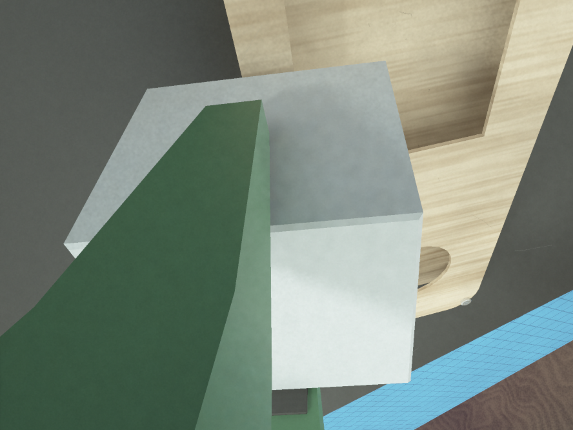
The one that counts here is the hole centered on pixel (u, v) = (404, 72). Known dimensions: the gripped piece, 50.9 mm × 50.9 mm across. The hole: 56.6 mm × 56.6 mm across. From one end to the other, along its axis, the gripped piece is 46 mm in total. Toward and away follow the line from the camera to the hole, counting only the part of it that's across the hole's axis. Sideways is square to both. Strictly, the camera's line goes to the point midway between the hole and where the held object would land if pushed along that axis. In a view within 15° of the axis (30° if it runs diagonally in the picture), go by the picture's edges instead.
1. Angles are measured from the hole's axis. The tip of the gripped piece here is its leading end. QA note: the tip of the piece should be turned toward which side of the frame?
Left

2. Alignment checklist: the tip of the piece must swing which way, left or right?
left

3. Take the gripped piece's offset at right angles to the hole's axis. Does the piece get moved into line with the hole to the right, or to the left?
right

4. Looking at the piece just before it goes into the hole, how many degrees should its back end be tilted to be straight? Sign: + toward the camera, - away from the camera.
-9°

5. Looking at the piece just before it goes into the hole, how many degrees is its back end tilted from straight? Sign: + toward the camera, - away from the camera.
+9°

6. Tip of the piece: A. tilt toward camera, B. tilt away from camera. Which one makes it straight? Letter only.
A
